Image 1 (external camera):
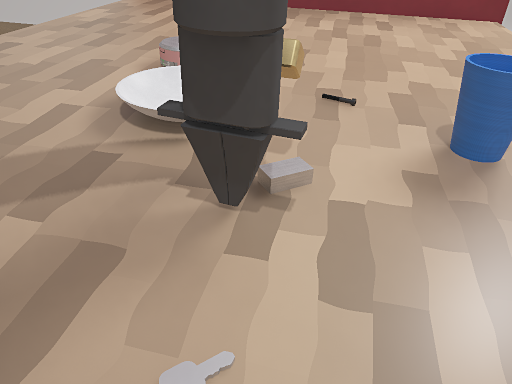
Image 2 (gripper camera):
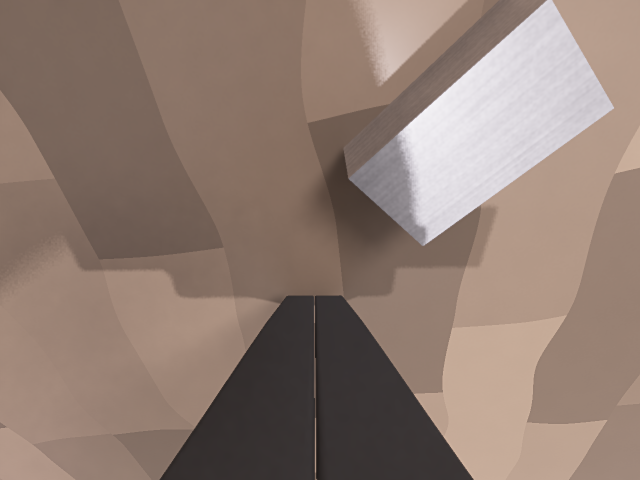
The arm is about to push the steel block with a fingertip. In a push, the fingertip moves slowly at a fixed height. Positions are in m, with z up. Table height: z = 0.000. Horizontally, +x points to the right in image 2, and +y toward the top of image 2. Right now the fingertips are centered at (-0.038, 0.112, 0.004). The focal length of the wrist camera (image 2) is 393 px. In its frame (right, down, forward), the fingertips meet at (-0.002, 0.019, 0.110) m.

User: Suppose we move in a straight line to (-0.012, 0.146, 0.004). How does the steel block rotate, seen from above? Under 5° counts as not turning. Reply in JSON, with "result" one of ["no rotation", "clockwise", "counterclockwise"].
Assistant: {"result": "counterclockwise"}
